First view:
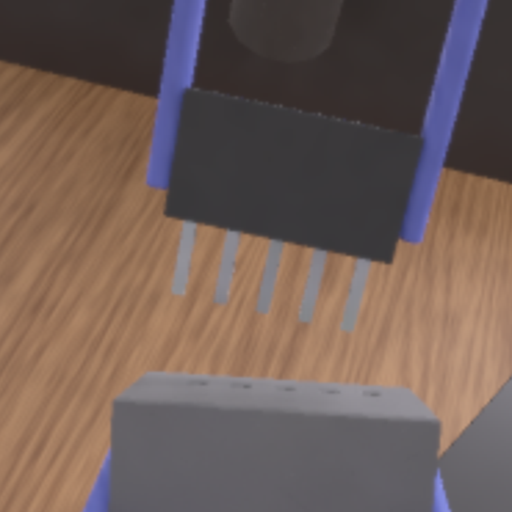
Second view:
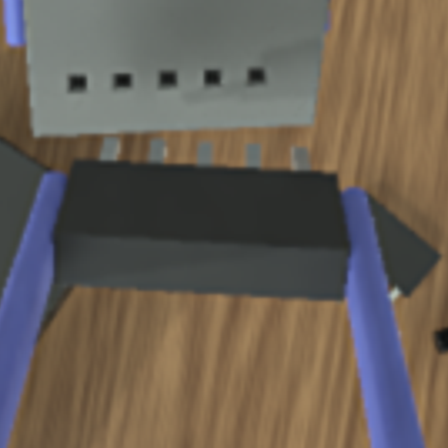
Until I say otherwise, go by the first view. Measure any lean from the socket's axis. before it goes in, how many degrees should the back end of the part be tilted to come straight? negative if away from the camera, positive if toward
-10.0°
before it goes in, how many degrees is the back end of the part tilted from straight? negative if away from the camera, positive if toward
+10.0°
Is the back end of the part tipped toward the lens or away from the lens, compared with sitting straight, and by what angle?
Toward the lens, 10.0°
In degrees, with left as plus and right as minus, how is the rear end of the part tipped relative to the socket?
-8.5°
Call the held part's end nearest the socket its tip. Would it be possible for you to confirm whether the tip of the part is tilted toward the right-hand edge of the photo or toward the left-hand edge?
It is tilted toward the left-hand edge.
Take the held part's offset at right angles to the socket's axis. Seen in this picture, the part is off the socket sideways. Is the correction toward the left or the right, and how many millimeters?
Toward the right, 5.1 mm
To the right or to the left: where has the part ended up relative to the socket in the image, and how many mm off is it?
To the left, 5.1 mm
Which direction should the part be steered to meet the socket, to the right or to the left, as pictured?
It should be steered to the right.
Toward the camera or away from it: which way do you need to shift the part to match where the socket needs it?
Toward
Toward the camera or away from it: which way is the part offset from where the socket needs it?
Away
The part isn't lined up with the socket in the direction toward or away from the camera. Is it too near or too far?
Too far
